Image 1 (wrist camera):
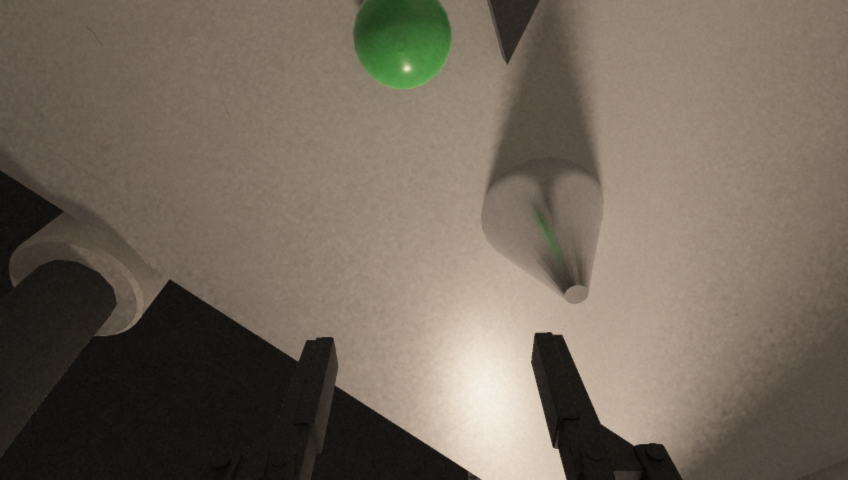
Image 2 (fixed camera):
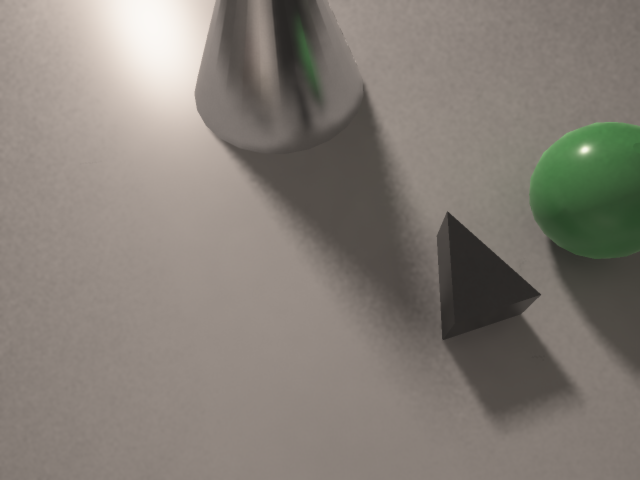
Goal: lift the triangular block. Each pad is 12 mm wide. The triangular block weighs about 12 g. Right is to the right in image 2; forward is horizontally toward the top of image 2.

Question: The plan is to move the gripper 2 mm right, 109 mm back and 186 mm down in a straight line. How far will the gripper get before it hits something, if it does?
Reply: About 141 mm
